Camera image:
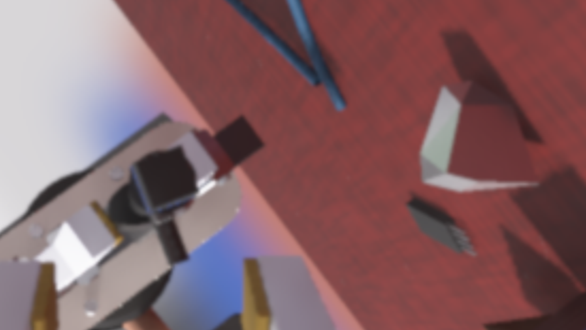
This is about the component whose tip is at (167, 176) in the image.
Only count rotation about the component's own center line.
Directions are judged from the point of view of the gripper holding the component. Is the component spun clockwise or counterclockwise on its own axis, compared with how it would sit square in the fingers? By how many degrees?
counterclockwise, 15 degrees
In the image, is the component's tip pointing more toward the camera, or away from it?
toward
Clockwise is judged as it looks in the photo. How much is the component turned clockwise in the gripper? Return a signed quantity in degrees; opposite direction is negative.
15
